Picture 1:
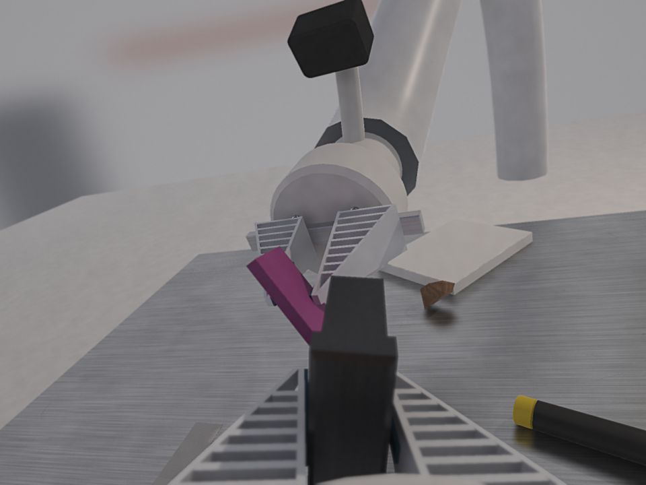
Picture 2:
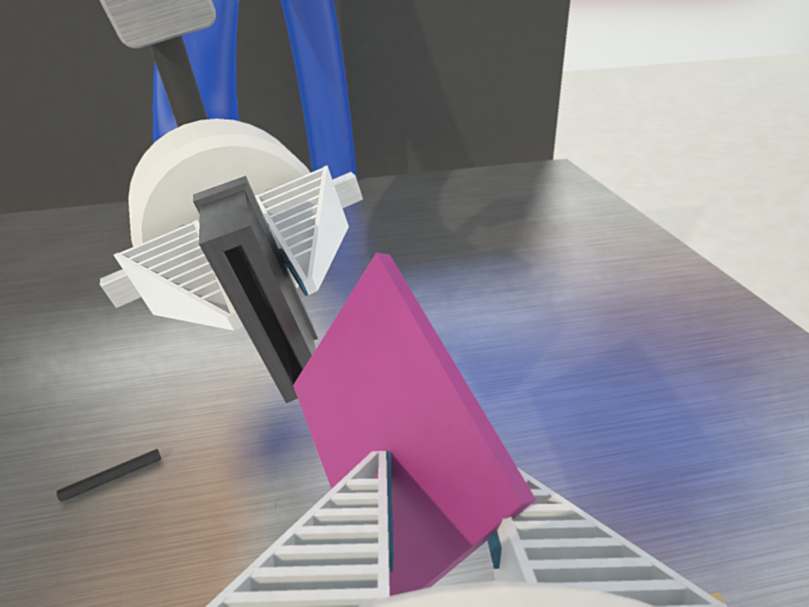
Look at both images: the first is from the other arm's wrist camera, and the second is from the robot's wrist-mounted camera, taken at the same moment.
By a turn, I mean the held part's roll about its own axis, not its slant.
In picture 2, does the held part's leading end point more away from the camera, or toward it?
Away
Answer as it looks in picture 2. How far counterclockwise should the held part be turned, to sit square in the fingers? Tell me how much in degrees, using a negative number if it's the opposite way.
31
